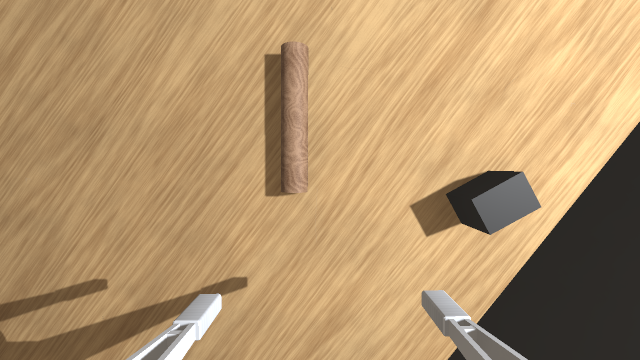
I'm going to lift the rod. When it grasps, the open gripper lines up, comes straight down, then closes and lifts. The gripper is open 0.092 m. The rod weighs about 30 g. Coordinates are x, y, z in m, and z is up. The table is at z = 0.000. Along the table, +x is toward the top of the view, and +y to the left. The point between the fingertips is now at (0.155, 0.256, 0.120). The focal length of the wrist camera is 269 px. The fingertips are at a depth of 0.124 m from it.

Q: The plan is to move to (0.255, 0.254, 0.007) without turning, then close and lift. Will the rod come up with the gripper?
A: Yes.
